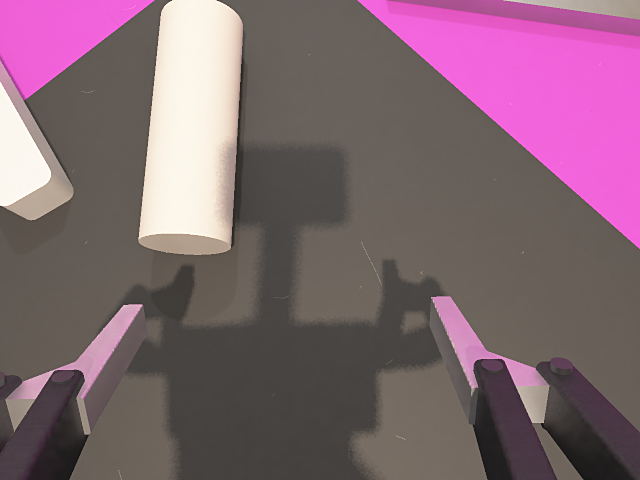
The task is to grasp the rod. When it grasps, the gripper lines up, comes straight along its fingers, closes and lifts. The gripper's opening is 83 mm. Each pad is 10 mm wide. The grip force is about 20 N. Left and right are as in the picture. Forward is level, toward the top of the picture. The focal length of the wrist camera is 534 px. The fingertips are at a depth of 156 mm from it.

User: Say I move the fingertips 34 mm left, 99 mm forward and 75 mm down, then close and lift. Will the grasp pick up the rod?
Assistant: Yes

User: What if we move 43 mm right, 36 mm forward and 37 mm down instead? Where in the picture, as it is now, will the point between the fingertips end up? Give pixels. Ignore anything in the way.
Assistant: (409, 229)

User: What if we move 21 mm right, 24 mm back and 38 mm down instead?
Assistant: (355, 395)

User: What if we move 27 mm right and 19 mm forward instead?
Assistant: (380, 253)

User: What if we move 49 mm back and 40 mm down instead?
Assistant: (293, 472)

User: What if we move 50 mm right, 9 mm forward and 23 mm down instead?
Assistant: (440, 296)

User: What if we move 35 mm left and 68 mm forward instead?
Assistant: (181, 104)

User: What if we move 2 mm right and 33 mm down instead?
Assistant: (299, 325)
